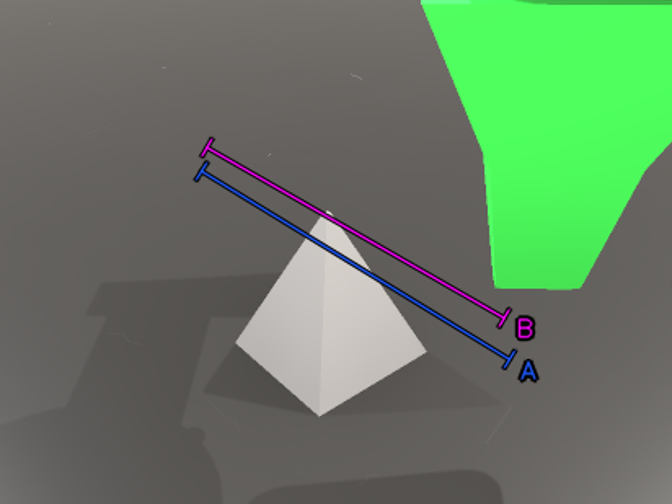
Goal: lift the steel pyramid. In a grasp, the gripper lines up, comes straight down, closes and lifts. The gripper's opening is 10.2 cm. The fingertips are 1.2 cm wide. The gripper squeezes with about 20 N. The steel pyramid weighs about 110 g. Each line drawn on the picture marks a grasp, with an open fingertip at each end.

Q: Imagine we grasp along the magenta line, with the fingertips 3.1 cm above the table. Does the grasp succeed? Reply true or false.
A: true
